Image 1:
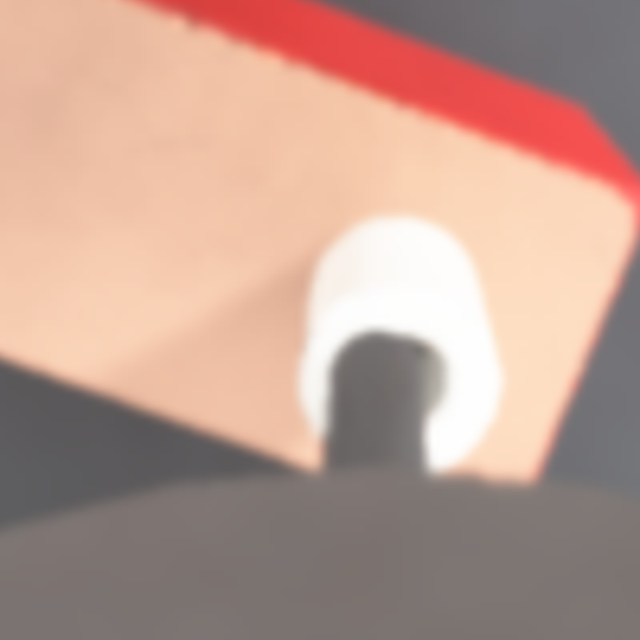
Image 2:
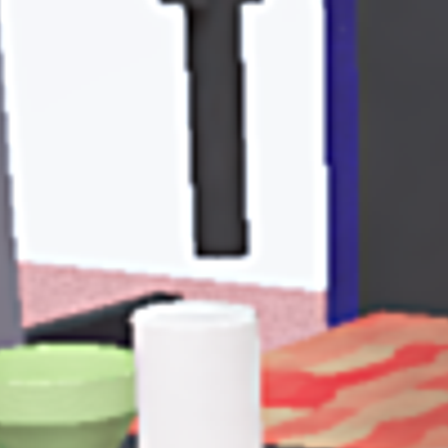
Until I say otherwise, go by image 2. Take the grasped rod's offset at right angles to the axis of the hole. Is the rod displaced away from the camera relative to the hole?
No

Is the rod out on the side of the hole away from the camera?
No

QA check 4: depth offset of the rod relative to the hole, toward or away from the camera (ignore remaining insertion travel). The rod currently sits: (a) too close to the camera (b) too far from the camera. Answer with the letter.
a

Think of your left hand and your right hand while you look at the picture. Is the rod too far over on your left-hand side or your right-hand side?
It's too far over on the right-hand side.

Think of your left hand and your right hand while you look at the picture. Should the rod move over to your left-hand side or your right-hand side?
It should move over to the left-hand side.

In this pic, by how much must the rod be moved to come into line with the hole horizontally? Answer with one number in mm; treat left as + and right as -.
+4.2 mm
